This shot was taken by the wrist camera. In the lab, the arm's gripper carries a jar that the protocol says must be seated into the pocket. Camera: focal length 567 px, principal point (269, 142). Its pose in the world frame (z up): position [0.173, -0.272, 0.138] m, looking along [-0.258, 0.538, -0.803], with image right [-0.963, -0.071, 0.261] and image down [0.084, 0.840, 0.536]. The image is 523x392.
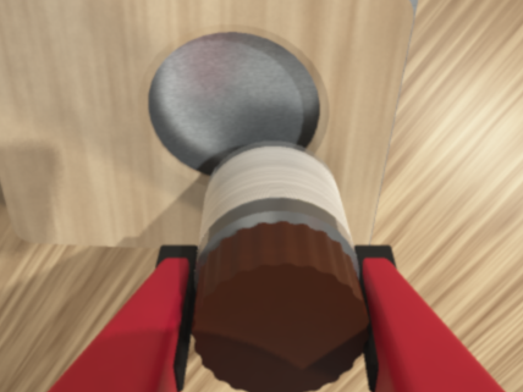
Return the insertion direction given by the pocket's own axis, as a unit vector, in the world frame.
[-0.27, -0.01, -0.96]

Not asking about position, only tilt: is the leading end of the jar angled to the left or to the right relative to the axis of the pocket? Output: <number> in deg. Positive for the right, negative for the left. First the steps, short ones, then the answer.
Leading end at (271, 196)
30 mm back along its center line: (276, 275)
If it were straight, that would be at (270, 291)
The difference has a component of 4.8 px to the right
At about 5.12 px/mm, that's 4.8 / 5.12 = 0.9 mm
Its rear end leans asin(0.9 / 30) = 2° that way, so its leading end points to the left
Answer: -2

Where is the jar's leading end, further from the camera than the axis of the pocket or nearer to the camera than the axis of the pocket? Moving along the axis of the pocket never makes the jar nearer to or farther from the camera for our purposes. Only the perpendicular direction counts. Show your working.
Leading end at (271, 196), pocket at (233, 114)
Gap along the axis ≈ 2.0 mm
Pushed straight in, it lands at (271, 190)
Its miss has a component of 73.7 px further from the camera
Scale that way ≈ 3.53 px/mm
Offset = 73.7 / 3.53 = 20.9 mm
Answer: further

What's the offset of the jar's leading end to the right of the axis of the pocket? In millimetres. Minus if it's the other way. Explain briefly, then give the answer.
Leading end at (271, 196), pocket at (233, 114)
Gap along the axis ≈ 2.0 mm
Pushed straight in, it lands at (271, 190)
Its miss has a component of 41.8 px to the right
Scale that way ≈ 4.27 px/mm
Offset = 41.8 / 4.27 = 9.8 mm
Answer: 9.8

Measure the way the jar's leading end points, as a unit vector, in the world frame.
[-0.24, 0.13, -0.96]

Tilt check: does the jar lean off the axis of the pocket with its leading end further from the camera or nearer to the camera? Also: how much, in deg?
further, 8°

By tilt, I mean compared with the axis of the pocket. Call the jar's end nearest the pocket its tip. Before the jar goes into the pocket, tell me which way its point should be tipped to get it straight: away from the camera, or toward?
Toward

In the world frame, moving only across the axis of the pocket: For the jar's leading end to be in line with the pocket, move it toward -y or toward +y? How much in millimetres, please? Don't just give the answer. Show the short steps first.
Move to the right ≈ -9.8 mm, along [-0.96, -0.01, 0.27]
Move further from the camera ≈ -20.9 mm, along [-0.01, 1.00, 0.00]
y: -9.8 × -0.01 + -20.9 × 1.0 = -20.8 mm
Answer: -y, 20.8 mm
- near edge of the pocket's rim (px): (236, 33)
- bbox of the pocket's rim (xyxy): [147, 33, 320, 183]
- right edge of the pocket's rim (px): (319, 119)
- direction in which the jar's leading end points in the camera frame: [-0.03, -0.43, 0.90]
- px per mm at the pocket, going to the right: 4.5
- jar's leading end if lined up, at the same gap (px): (233, 119)
